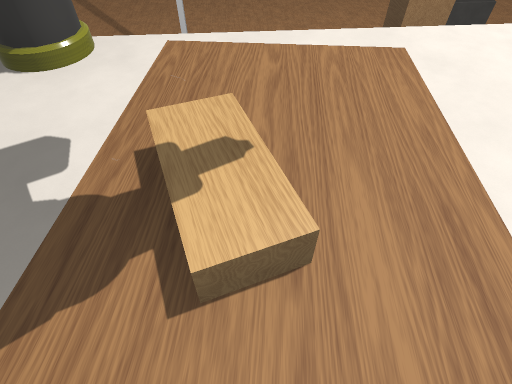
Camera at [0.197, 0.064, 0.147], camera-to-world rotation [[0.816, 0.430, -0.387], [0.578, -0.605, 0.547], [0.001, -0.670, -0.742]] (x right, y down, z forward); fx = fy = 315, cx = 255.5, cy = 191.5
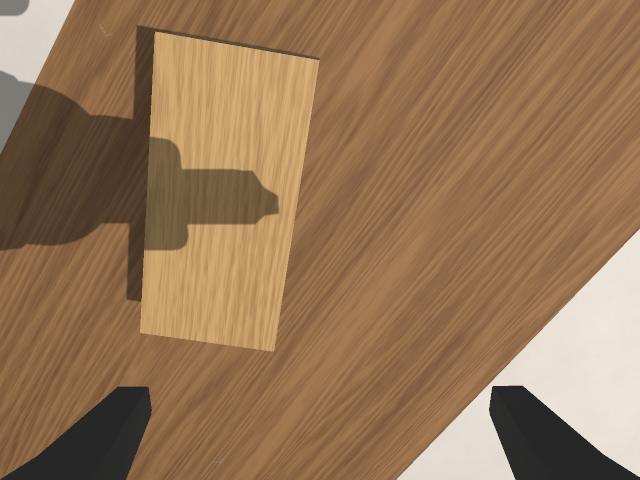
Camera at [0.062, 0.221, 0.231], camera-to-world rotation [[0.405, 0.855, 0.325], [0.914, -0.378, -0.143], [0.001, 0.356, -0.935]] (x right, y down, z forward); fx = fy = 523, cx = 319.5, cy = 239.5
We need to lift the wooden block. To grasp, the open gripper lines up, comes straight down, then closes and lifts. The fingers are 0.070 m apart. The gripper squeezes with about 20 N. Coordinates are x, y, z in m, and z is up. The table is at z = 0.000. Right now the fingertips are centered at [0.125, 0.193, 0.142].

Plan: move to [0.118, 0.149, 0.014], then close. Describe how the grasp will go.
It's held firmly, and lifts cleanly.

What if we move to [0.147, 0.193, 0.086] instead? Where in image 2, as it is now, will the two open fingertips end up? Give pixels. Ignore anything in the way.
[238, 337] and [456, 336]

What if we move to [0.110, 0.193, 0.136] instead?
[121, 322] and [458, 321]
